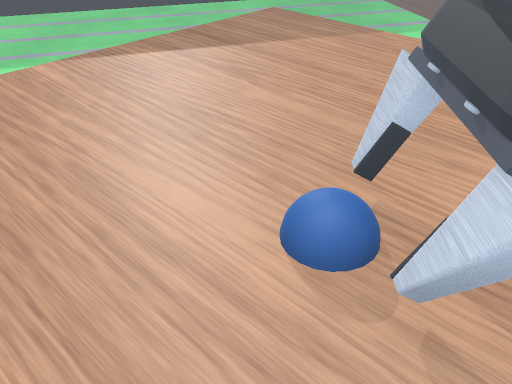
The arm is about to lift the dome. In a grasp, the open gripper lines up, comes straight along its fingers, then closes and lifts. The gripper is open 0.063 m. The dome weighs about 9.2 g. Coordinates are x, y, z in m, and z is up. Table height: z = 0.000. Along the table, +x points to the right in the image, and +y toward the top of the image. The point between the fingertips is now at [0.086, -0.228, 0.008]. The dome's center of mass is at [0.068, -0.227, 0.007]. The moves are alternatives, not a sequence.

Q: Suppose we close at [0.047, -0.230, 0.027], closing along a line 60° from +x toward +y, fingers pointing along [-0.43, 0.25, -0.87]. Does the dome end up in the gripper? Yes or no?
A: No

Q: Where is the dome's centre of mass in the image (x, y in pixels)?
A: [330, 222]

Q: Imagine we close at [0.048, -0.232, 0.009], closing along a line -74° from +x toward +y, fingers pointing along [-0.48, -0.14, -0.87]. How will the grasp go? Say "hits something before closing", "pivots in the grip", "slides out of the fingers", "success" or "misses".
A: slides out of the fingers
